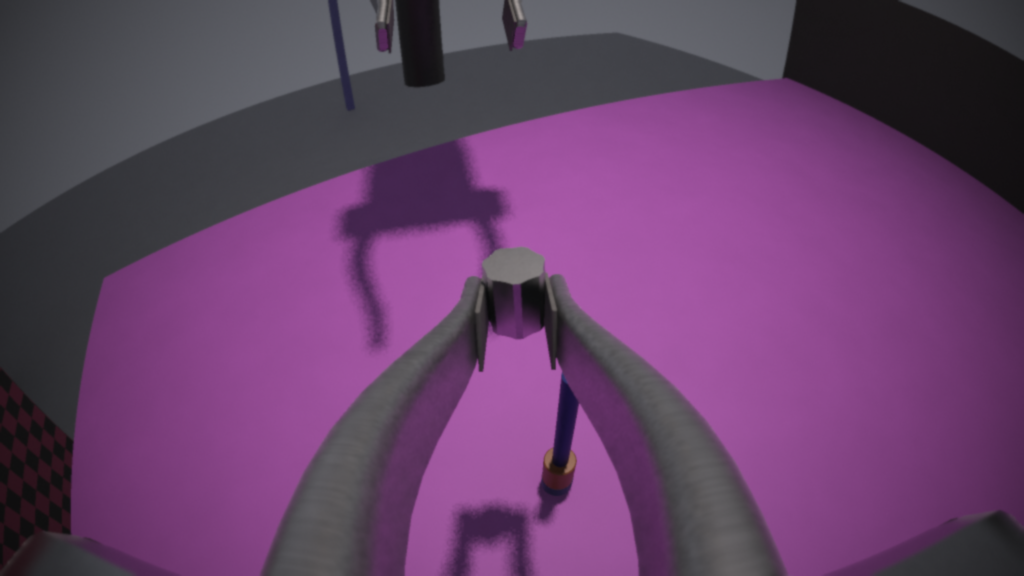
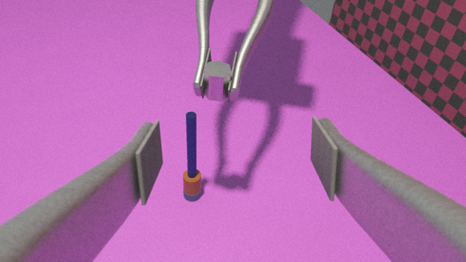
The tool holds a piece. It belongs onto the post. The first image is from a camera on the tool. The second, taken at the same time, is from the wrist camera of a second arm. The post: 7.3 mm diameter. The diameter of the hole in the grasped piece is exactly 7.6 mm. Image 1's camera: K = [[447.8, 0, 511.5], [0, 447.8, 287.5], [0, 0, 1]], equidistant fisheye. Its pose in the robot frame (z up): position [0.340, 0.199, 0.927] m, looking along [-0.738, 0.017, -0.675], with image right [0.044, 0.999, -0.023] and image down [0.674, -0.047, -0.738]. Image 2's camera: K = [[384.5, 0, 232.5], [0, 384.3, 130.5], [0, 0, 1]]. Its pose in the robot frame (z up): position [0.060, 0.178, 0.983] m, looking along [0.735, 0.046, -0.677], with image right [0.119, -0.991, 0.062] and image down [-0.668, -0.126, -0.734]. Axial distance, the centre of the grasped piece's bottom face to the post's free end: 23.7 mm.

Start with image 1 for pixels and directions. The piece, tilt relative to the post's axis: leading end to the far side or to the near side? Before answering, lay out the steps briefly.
Leading end at [517, 319]
10 mm back along its center line: [515, 292]
If it were straight, that would be at [516, 293]
The difference has a component of 1.5 px to the far side
At about 2.57 px/mm, that's 1.5 / 2.57 = 0.6 mm
Its top leans asin(0.6 / 10) = 3° that way, so its leading end points to the near side
So: Near side
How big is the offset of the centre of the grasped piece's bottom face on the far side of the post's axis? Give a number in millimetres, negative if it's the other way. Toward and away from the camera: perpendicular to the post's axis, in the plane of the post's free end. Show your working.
Image 1: leading end at [517, 319], post at [572, 375]
Image 2: leading end at [216, 93], post at [191, 114]
Let g be the gap along the axis, d the offset away from image 1's camera, and s the offset to the right in image 1
s ≈ -17.5 mm
In image 1 it looks 13.5 mm out along the axis: 0.6 g + 0.8 d + 0.08 s = 13.5
In image 2 it looks 13.6 mm out along the axis: 0.76 g - 0.61 d + 0.22 s = 13.6
Solving: g = 23.7 mm, d = 0.9 mm
So: 0.9
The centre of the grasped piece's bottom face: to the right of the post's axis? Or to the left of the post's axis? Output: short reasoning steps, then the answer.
Leading end at [517, 319], post at [572, 375]
Gap along the axis ≈ 23.7 mm
Pushed straight on, it lands at [518, 370]
Its miss has a component of 54.6 px left
Scale that way ≈ 3.13 px/mm
Offset = 54.6 / 3.13 = 17.4 mm
So: Left
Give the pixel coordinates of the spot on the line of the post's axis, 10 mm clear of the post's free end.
[575, 355]
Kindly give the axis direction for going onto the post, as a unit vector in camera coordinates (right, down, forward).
[0.02, 0.74, 0.67]
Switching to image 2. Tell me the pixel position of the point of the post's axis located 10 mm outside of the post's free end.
[190, 103]
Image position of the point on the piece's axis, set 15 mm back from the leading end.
[217, 74]
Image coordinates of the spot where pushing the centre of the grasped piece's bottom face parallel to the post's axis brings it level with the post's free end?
[215, 121]
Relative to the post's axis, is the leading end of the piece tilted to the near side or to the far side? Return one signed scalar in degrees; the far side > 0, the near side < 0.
4
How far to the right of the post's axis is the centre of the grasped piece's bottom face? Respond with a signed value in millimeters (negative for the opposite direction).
16.3
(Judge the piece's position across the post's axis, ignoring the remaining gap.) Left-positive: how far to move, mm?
16.3 mm
